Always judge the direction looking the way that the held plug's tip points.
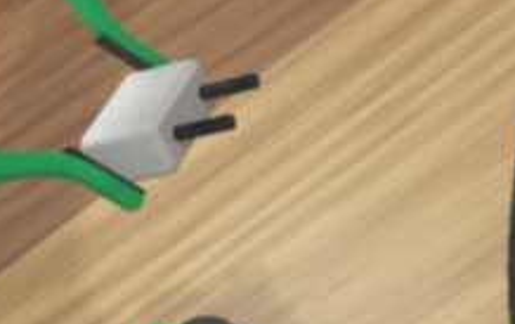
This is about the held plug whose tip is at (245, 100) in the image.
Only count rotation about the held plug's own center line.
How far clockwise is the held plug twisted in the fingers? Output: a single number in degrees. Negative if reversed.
-19
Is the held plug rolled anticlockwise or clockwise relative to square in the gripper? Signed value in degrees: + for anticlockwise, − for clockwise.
19
